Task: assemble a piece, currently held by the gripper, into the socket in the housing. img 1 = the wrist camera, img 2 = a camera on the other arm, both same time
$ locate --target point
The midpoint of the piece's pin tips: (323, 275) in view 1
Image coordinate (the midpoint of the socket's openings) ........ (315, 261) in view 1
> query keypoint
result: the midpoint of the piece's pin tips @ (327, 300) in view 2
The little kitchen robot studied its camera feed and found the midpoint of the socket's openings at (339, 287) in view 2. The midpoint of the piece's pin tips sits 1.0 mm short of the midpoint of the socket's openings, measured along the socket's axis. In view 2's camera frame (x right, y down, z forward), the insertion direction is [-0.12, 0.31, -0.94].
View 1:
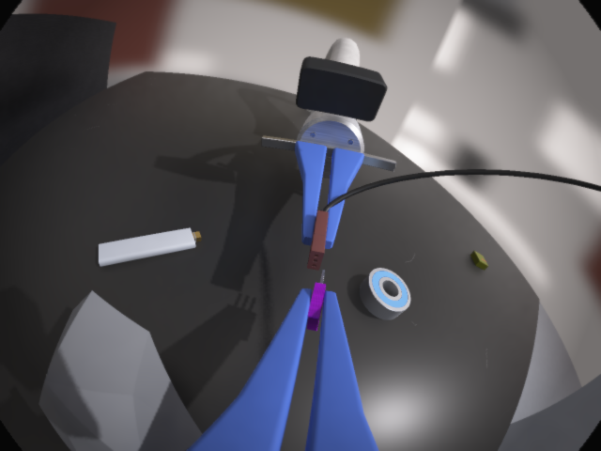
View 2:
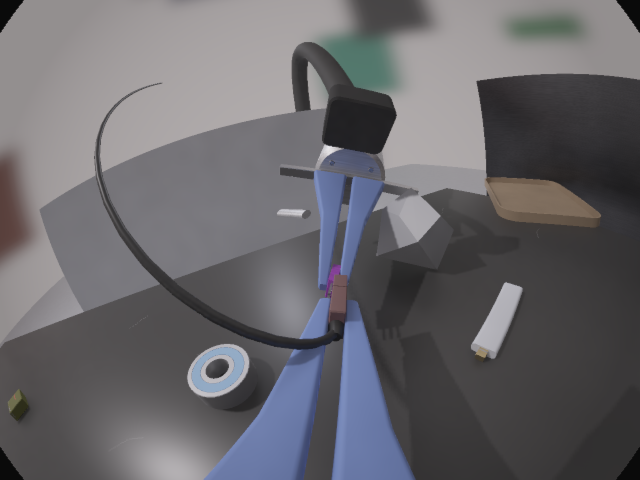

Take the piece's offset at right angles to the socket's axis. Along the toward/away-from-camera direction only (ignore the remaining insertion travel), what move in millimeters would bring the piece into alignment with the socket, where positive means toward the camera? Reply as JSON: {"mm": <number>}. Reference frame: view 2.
{"mm": 8.4}

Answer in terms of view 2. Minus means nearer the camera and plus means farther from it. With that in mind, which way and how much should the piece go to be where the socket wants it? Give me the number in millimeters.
-8.4 mm

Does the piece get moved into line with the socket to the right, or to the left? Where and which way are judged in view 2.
right

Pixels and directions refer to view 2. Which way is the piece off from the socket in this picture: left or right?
left

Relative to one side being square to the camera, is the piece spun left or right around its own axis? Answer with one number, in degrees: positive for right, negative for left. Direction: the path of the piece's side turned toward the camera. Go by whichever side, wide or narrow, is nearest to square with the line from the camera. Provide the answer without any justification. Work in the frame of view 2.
-3.8

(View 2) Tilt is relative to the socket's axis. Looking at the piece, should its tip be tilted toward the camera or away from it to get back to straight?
toward

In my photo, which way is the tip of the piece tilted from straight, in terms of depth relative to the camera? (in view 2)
Away from the camera

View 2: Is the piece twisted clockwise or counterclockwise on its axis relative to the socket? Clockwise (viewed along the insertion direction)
Counterclockwise

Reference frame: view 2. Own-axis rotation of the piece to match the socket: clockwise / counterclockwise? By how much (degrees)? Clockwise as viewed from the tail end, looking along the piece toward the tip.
Clockwise, 7.1 degrees
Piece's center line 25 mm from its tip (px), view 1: (312, 321)
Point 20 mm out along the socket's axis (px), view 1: (309, 300)
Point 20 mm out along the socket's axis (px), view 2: (341, 268)
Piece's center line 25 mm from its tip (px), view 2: (335, 274)
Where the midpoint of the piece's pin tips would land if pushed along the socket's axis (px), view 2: (327, 301)
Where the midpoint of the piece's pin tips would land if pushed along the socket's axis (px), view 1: (323, 273)

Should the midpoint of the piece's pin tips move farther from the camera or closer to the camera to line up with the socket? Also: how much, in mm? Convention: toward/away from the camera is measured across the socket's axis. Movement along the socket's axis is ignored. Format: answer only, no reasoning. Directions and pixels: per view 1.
Closer, 8.7 mm

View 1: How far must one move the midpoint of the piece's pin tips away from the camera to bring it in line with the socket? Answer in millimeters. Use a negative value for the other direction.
-8.7
